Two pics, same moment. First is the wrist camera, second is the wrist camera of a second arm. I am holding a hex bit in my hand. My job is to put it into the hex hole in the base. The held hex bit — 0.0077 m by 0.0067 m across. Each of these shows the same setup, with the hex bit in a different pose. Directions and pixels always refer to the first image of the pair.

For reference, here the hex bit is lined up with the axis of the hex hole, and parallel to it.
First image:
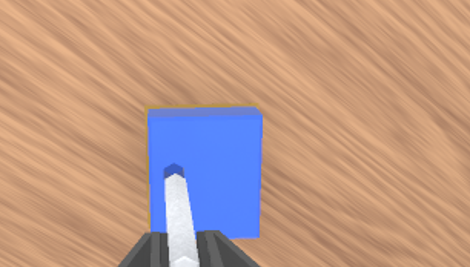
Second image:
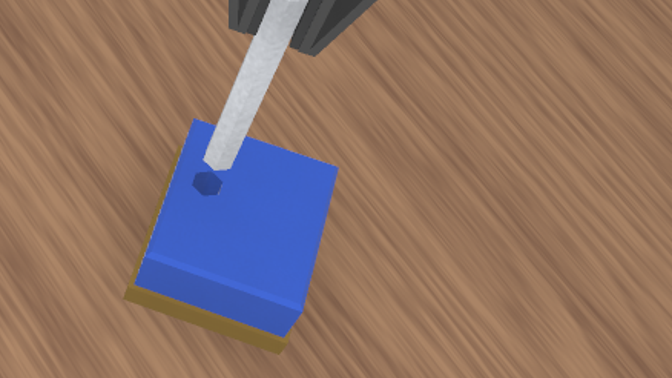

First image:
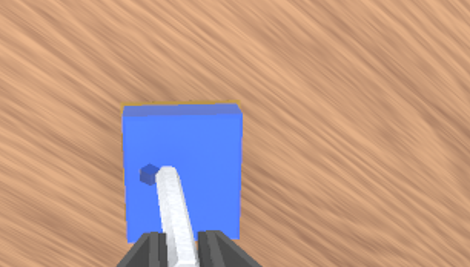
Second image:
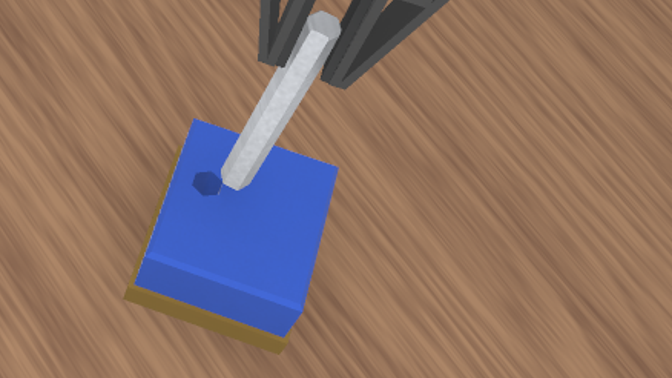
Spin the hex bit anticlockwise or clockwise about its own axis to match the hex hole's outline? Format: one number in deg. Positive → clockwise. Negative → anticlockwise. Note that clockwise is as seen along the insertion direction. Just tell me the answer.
24
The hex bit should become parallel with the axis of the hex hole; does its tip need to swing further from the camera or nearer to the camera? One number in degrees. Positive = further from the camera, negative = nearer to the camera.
1
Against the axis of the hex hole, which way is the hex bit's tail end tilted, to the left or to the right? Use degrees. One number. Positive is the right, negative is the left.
3
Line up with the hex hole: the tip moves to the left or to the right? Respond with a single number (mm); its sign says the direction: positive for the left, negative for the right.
6

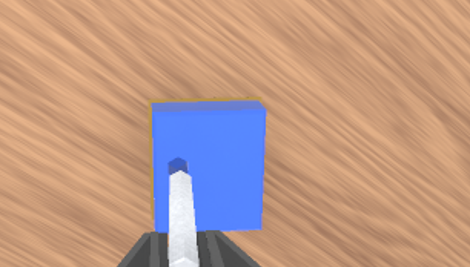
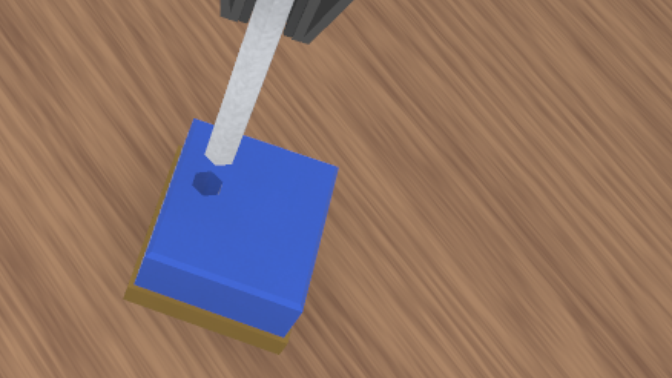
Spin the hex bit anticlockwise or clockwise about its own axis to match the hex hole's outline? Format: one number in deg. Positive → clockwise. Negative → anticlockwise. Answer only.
-4
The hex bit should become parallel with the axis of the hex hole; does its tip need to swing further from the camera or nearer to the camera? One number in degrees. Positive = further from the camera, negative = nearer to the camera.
-1
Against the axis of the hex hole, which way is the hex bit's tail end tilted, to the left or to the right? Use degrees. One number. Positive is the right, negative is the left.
-3
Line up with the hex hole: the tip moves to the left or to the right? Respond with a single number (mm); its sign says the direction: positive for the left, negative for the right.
0
